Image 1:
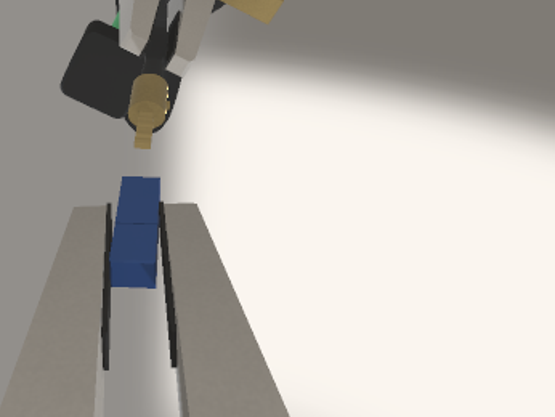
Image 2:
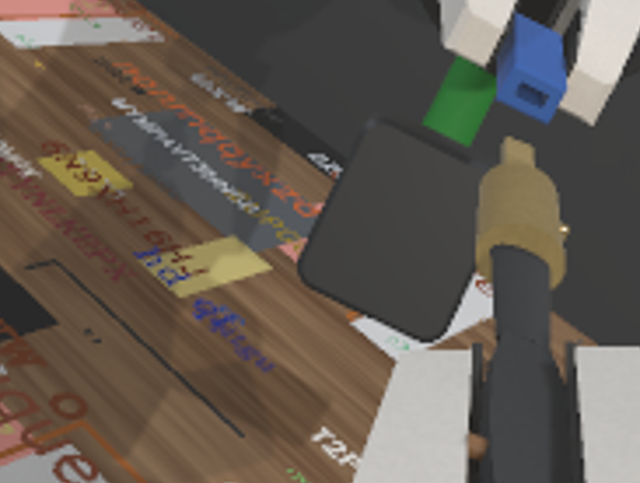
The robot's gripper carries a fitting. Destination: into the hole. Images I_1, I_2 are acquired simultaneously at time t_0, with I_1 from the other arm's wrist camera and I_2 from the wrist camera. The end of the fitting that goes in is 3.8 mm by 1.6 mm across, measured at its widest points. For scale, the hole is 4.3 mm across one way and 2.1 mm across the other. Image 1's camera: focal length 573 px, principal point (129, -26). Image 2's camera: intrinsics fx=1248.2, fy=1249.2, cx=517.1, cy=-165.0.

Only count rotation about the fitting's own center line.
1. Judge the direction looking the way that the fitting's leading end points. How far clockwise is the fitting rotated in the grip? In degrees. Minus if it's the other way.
24.4
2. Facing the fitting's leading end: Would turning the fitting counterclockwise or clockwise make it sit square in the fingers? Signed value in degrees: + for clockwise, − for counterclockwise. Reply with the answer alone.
24.4
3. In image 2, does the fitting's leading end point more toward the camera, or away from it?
away
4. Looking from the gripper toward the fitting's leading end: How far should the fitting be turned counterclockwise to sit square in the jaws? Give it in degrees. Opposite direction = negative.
24.4
